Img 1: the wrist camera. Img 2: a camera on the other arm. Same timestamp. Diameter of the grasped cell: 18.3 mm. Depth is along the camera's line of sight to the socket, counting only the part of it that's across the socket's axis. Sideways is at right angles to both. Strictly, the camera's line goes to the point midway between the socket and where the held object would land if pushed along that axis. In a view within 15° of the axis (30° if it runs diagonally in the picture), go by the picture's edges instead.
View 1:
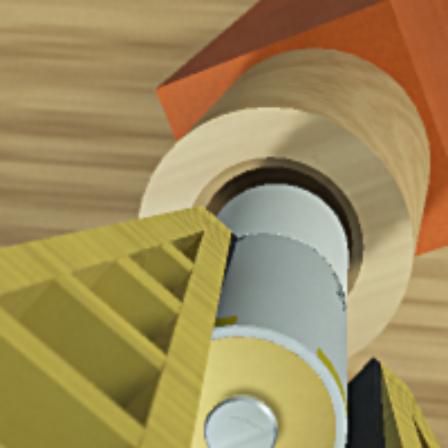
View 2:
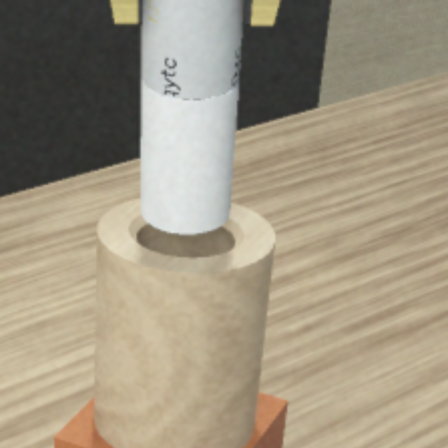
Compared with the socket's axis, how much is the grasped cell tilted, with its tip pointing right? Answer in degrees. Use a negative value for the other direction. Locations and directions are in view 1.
-3
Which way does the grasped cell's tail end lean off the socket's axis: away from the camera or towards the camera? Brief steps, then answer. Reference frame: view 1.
If it were straight, the grasped cell would be seen about 19° from end-on
It's seen about 14° from end-on
Its tail end leans 19 - 14 = 5° towards the camera, so its tip points away from the camera
=> Towards
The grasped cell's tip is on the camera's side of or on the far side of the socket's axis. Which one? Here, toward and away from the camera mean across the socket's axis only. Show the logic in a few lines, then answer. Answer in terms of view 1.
View 1: tip at [276, 253], socket at [273, 245]
View 2: tip at [185, 211], socket at [186, 231]
Let g be the gap along the axis, d the offset away from view 1's camera, and s the offset to the right in view 1
s ≈ 0.9 mm
In view 1 it looks 0.7 mm out along the axis: 0.32 g + 0.95 d - 0.01 s = 0.7
In view 2 it looks 4.0 mm out along the axis: 0.91 g + 0.4 d - 0.14 s = 4.0
Solving: g = 4.9 mm, d = -0.9 mm
=> Camera's side
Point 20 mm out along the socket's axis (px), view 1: [248, 293]
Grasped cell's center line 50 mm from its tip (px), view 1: [252, 374]
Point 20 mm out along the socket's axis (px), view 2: [192, 138]
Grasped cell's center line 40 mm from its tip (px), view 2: [192, 18]
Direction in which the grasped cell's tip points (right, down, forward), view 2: [-0.02, 0.73, 0.68]
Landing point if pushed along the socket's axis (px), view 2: [183, 233]
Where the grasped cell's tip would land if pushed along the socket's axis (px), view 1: [282, 242]
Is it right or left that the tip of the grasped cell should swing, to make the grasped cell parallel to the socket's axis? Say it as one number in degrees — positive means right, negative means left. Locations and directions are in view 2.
-1
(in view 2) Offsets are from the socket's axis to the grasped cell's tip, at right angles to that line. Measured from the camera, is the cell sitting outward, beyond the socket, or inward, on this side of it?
Inward
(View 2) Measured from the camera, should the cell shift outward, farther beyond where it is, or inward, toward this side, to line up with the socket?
Outward
